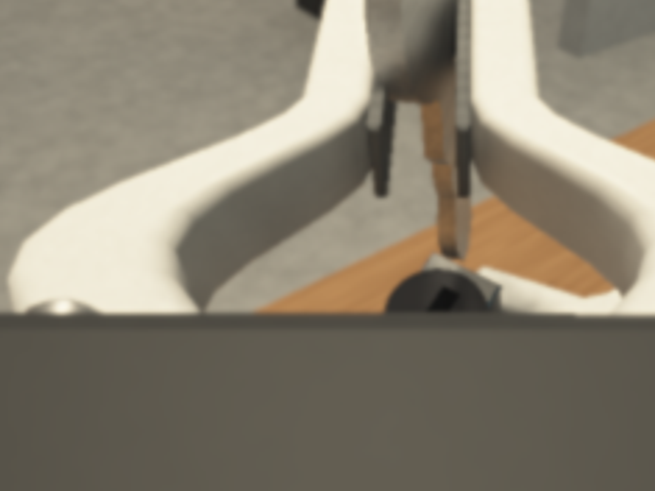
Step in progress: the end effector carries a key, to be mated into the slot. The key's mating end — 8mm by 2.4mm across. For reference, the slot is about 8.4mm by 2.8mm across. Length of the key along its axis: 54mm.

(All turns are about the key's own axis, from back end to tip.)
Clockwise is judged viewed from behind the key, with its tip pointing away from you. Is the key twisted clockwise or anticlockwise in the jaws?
Clockwise

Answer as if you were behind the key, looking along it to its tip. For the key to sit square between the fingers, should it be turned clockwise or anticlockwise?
Anticlockwise

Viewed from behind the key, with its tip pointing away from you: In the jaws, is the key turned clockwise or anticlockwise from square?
Clockwise

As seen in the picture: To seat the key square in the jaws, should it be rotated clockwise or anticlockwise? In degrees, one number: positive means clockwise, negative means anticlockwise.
-13.4
